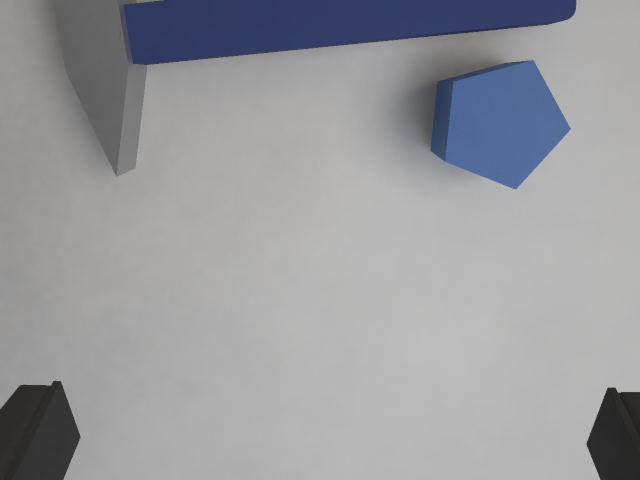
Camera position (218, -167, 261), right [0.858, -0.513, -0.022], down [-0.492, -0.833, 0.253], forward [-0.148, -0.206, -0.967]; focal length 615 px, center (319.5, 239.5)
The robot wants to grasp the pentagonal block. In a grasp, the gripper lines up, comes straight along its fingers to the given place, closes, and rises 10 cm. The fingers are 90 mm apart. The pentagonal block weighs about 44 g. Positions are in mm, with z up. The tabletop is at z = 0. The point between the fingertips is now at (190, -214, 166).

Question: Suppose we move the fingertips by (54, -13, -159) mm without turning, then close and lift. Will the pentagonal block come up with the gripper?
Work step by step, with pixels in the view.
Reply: Open fingertips: (352, 174) and (570, 175)
Their height above the table: 7 mm
Way in: clear.
The fingers overlap it by 22 mm from their tips.
They meet a corner or a slope.
That's too steep for friction to hold.
Answer: No.
